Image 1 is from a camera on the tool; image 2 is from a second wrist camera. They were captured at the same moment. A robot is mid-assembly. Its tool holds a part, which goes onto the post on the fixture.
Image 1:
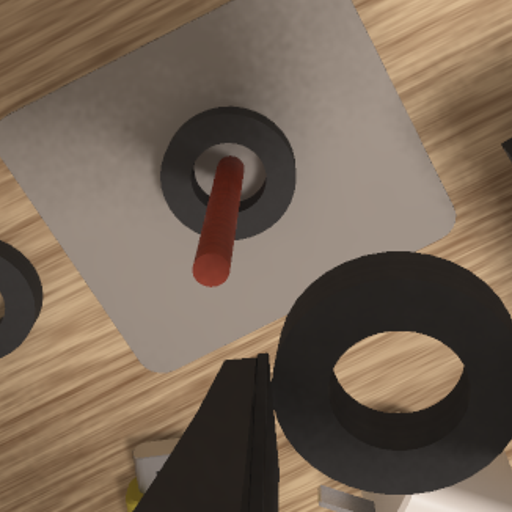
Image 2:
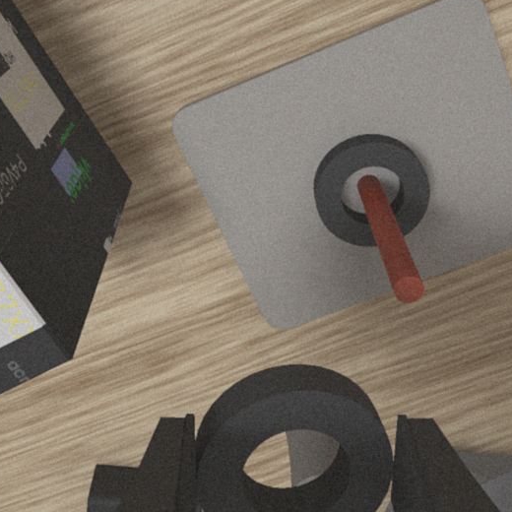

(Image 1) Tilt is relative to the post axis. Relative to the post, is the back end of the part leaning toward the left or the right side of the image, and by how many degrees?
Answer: Toward the left side, 7 degrees
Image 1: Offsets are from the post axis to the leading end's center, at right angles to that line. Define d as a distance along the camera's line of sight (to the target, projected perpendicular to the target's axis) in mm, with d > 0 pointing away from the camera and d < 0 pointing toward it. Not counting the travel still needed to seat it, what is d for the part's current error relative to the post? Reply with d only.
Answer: -6.5
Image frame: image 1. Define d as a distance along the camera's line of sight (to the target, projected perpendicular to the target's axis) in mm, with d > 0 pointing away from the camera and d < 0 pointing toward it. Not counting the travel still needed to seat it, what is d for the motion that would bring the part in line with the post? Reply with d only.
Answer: 6.5
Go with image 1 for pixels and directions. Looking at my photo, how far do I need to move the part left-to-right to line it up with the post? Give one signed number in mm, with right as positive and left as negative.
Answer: -28.7 mm
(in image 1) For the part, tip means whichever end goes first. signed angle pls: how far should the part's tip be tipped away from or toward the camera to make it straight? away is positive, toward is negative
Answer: +3°
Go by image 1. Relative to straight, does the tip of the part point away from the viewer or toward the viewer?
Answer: toward
